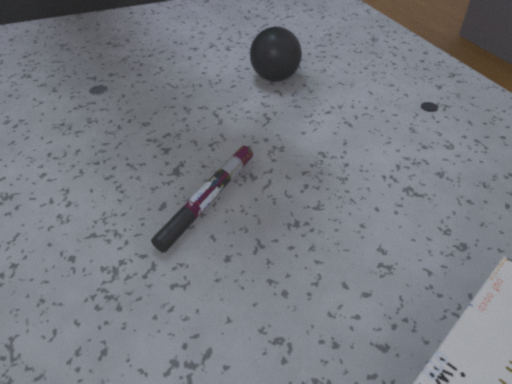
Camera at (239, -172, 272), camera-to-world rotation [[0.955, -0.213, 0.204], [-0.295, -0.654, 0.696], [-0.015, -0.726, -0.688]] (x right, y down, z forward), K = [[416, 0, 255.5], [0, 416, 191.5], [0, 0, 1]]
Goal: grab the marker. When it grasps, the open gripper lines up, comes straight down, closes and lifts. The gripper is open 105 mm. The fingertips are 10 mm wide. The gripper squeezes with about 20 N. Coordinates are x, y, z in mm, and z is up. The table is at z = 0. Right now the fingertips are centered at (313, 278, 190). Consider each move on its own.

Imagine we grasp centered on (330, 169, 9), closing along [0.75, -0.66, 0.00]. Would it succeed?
No.

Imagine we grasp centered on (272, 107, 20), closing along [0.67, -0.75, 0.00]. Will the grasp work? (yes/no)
no

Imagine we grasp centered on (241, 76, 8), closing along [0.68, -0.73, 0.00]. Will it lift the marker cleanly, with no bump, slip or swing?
Yes.

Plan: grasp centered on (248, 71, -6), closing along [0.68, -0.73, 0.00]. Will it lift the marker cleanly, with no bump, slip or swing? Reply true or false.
false
